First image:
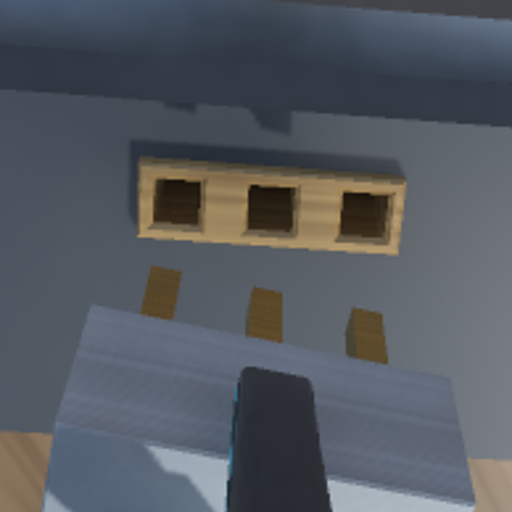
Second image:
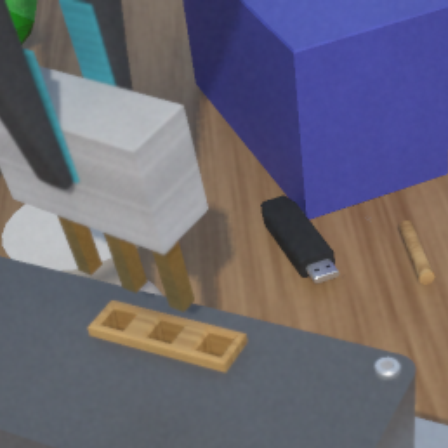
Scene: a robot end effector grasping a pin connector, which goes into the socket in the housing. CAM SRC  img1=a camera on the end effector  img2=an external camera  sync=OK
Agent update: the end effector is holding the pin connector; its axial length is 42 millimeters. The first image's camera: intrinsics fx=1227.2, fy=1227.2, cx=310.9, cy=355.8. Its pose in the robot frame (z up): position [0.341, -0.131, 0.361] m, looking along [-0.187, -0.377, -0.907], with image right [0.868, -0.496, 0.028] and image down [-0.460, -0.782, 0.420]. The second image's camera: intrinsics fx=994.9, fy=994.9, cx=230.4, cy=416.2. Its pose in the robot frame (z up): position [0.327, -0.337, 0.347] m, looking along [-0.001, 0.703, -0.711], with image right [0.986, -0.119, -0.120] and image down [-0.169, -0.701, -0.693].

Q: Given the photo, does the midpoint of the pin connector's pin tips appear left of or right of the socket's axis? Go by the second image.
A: left

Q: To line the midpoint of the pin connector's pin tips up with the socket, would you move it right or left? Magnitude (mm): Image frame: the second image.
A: right, 4.0 mm

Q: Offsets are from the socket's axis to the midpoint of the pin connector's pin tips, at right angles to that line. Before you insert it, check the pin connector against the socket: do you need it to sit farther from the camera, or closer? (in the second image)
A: Farther

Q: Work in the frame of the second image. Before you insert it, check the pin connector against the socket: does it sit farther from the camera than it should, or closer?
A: Closer

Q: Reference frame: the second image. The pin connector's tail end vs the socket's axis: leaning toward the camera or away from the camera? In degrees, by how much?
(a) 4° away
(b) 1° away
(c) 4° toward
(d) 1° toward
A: c

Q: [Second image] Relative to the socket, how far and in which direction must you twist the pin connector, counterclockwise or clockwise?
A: Twist it 9° counterclockwise.

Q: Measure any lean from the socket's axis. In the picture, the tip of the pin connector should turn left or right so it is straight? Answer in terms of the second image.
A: left

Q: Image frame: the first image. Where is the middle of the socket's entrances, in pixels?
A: [270, 210]

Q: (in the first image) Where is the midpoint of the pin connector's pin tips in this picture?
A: [264, 302]

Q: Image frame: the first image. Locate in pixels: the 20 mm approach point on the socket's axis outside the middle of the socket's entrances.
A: [270, 265]

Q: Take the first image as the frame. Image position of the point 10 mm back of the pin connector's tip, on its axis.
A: [262, 345]

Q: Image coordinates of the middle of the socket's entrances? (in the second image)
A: [165, 329]

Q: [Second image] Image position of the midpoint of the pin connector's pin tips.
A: [135, 284]

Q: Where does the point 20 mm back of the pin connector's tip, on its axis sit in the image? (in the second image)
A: [108, 205]

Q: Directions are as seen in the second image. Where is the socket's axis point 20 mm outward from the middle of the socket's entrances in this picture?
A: [148, 253]

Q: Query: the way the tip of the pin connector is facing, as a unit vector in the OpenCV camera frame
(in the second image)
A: [0.17, 0.63, 0.76]

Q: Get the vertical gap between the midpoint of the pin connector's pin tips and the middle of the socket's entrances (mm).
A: 16.5 mm

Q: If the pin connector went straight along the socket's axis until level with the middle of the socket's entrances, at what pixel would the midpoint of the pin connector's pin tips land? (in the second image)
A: [149, 346]

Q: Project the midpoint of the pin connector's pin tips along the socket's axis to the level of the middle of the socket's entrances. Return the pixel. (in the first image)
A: [265, 254]
